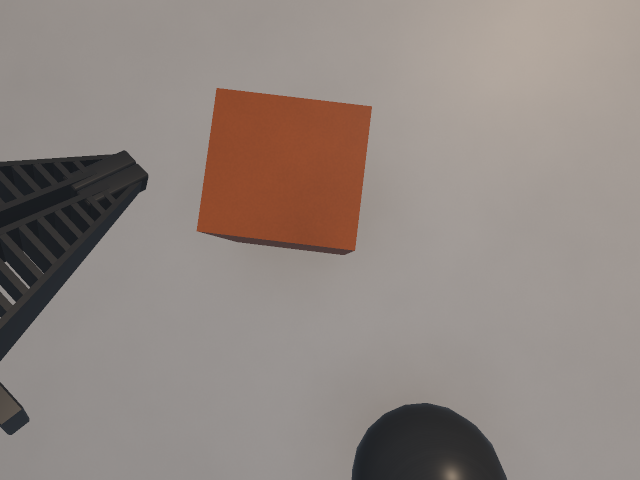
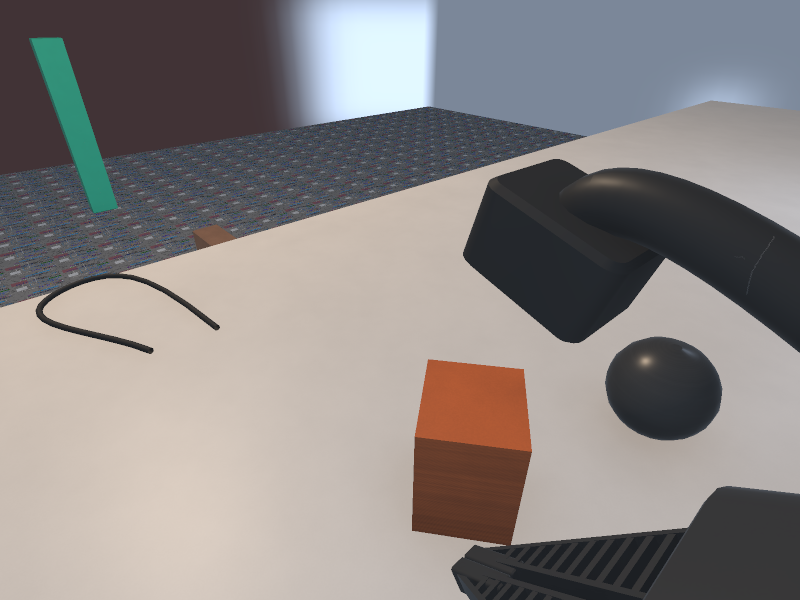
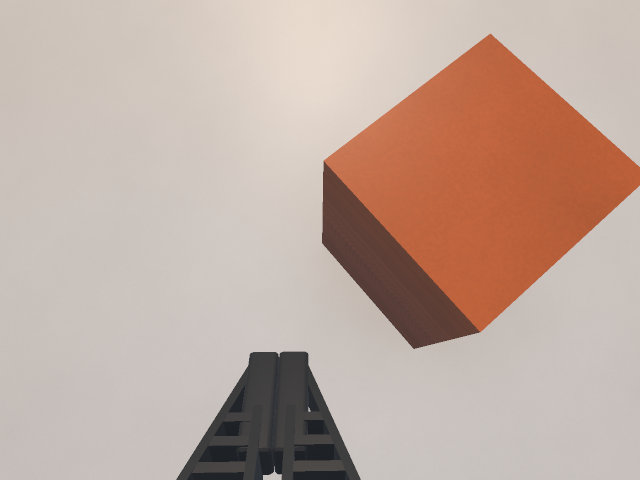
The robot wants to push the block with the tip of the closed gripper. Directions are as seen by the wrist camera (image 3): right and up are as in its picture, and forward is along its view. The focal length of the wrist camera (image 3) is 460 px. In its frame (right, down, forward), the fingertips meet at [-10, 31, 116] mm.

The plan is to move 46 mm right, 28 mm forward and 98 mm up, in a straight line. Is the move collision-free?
No.

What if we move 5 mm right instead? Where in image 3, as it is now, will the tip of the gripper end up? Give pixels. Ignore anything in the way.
[301, 364]

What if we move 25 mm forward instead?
[288, 342]

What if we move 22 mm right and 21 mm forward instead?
[360, 345]

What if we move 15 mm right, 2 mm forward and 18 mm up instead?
[338, 293]

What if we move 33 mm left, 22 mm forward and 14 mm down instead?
[175, 389]

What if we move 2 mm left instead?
[272, 364]
